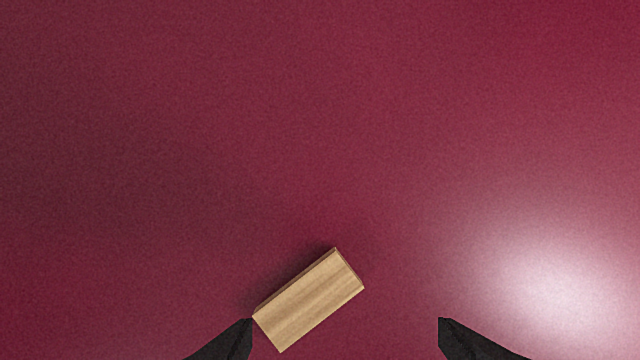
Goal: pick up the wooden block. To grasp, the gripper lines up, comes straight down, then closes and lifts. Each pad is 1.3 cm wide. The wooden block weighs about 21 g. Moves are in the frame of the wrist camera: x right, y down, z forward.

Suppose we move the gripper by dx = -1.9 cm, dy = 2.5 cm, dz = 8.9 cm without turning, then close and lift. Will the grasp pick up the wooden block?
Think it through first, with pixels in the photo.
Open fingertips: (250, 312) and (366, 311)
Their height above the table: 0.8 cm
Way in: clear.
The fingers overlap it by 0.8 cm from their tips.
Width at the pads: 5.6 cm
Once gripped, the pads press on it about 10° from head-on.
Weight: about 21 g
Center of mass: (308, 298), 1.3 cm horizontally from the middle of where it's gripped
The pads can hold that.
Answer: Yes.
